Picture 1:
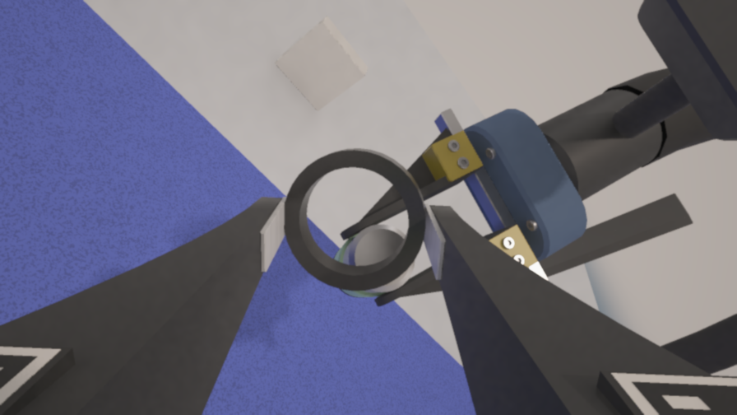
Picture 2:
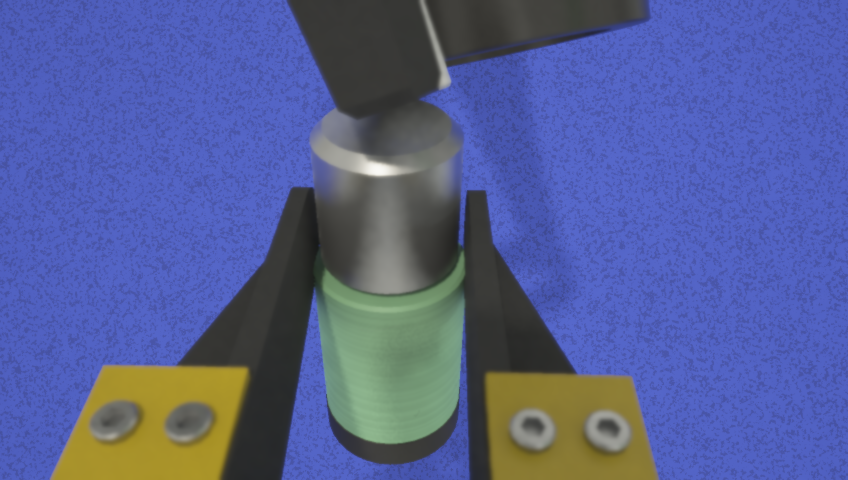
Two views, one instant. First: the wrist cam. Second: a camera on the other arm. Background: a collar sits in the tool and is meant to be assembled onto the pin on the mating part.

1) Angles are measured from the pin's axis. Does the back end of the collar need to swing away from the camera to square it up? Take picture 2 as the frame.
No
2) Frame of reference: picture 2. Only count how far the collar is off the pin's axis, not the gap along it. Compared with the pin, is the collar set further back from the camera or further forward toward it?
Further back
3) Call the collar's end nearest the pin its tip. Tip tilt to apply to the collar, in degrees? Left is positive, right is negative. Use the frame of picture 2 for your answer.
+13°
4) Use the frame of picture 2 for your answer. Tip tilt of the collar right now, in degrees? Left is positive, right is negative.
-13°
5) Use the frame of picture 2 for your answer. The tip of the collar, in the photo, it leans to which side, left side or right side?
right
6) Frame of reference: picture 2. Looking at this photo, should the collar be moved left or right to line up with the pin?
It should be moved left.
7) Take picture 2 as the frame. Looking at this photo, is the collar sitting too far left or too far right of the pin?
It's sitting too far right.
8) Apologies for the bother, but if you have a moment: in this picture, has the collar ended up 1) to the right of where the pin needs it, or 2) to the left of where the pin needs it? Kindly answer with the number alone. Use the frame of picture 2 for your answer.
1
